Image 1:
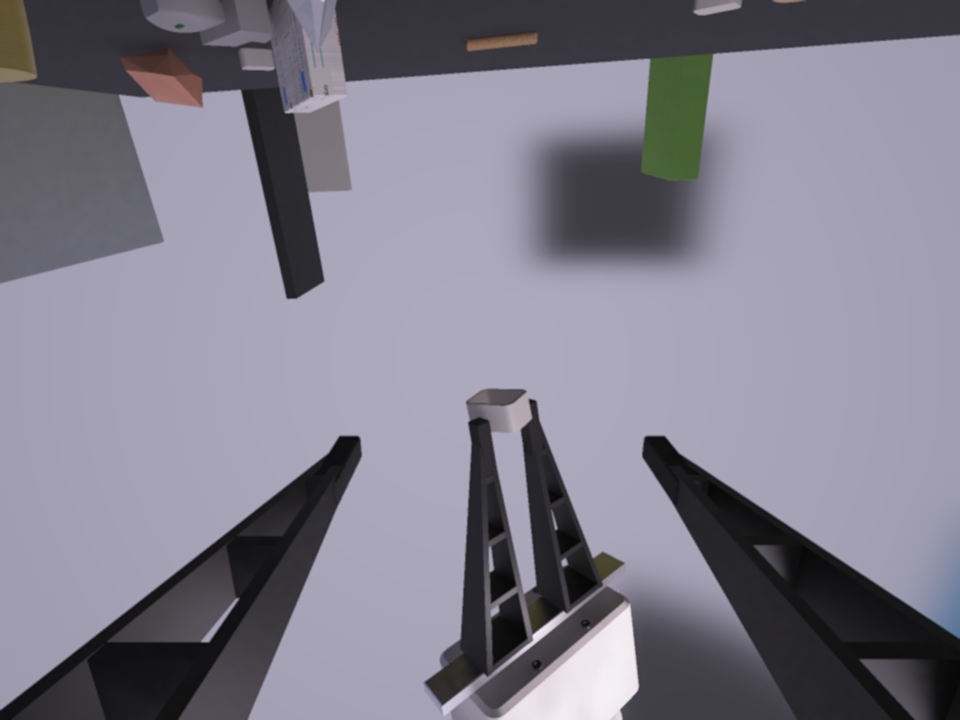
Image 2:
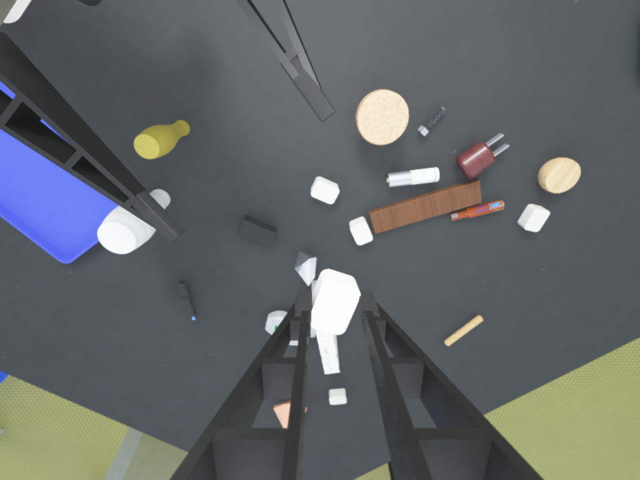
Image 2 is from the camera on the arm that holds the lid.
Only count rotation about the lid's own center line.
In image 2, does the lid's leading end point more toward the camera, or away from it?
away
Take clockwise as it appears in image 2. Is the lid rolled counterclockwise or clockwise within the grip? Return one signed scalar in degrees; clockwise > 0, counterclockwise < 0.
20.3
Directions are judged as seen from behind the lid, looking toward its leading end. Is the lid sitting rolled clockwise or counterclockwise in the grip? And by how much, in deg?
20.3° clockwise
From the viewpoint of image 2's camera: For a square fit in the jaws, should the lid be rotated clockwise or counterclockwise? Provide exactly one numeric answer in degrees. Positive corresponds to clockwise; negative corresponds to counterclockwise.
-20.3
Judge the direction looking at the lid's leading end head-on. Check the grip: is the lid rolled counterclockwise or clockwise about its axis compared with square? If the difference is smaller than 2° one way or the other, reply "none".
counterclockwise
